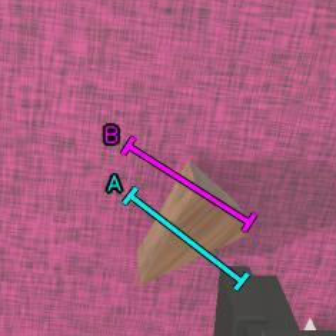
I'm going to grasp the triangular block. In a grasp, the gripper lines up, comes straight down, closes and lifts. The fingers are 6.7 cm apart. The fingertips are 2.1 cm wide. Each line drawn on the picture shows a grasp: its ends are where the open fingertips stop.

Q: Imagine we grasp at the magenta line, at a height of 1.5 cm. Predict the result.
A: It's held firmly, and lifts cleanly.
